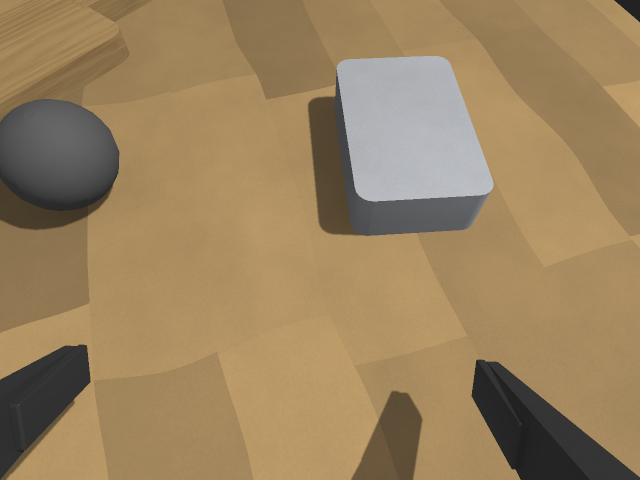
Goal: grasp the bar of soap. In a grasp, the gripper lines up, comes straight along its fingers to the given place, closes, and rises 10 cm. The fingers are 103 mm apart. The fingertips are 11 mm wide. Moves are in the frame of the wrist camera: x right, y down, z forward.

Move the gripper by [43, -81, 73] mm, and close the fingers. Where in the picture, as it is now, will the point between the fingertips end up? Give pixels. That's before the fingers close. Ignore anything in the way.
[395, 135]

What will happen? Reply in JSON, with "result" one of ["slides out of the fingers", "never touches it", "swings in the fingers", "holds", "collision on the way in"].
{"result": "holds"}

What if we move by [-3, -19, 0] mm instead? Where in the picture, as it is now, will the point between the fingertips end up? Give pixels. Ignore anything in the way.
[271, 299]

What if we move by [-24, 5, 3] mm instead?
[193, 386]

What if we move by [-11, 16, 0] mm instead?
[240, 428]
